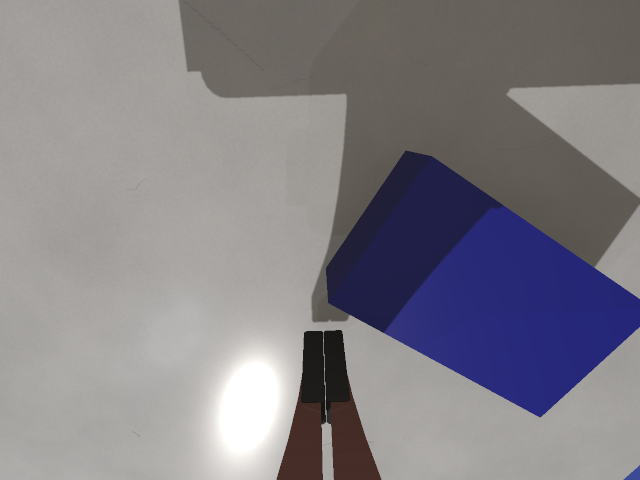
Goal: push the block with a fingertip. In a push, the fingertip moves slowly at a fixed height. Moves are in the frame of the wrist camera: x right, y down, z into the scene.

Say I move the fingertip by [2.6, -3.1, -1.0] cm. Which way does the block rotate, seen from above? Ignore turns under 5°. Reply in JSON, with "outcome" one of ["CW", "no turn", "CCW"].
{"outcome": "CW"}
